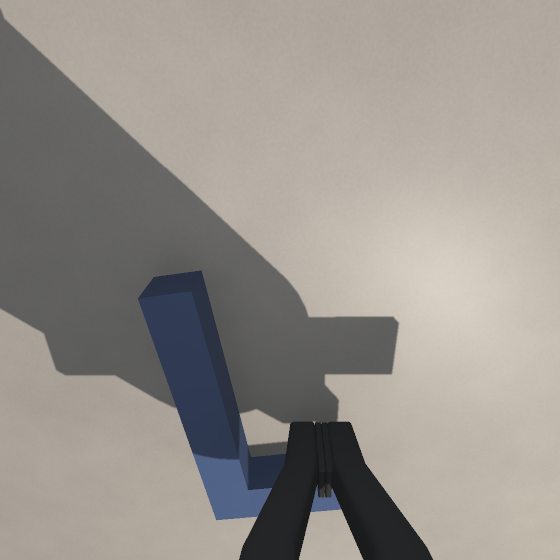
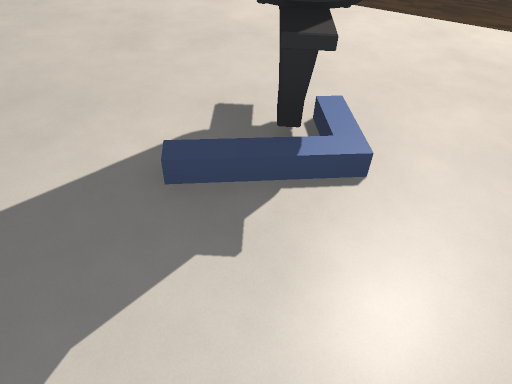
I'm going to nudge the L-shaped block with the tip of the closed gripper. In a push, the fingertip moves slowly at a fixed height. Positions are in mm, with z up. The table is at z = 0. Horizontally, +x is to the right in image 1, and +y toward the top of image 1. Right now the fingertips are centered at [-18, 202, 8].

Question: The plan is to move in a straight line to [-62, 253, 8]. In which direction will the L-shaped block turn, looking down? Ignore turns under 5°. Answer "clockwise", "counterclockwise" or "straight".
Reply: counterclockwise

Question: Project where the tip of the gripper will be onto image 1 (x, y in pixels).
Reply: [183, 311]

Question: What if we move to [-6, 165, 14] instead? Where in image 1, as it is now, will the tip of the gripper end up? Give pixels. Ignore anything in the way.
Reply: [350, 517]

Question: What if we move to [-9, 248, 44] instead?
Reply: [382, 408]

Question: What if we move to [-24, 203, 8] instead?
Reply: [303, 433]

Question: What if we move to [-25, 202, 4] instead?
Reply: [302, 424]

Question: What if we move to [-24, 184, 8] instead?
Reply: [303, 469]
